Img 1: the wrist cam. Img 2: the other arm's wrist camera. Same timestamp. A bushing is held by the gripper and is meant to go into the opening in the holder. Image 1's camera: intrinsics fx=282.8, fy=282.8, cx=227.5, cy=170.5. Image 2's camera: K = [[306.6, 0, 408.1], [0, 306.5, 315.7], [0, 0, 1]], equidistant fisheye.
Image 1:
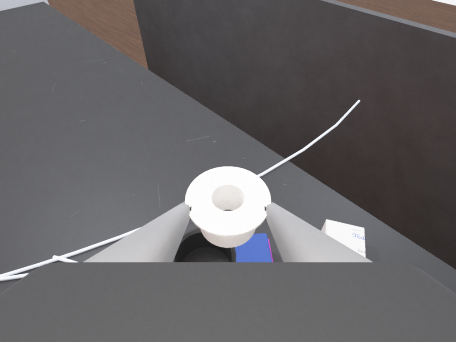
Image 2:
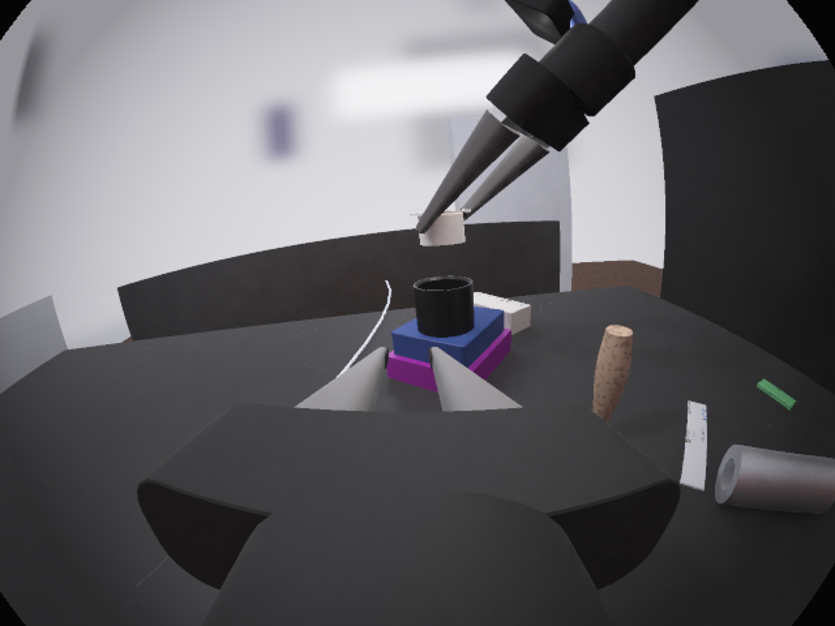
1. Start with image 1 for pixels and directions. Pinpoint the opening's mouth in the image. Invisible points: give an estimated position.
(203, 255)
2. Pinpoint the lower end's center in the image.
(228, 221)
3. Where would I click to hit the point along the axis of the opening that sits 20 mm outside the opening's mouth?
(201, 243)
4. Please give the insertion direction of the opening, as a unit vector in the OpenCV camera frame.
[0.00, 0.68, 0.74]
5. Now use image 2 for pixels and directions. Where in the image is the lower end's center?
(442, 242)
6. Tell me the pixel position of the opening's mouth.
(442, 282)
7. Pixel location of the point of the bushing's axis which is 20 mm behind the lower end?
(440, 220)
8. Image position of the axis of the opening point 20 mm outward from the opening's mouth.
(441, 259)
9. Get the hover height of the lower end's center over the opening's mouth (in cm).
3.14 cm
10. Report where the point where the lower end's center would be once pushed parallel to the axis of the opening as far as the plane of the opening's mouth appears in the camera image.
(445, 277)
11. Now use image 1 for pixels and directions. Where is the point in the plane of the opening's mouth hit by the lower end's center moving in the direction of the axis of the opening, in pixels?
(228, 243)
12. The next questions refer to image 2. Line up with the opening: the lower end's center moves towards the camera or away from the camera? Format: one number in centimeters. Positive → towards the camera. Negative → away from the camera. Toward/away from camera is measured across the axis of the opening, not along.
2.14
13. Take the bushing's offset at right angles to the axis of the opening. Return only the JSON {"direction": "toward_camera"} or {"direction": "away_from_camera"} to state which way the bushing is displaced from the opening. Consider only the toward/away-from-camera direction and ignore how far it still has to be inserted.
{"direction": "away_from_camera"}
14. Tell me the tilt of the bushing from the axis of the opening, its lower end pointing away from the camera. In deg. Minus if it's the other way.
0
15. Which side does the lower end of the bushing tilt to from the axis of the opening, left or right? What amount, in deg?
0°
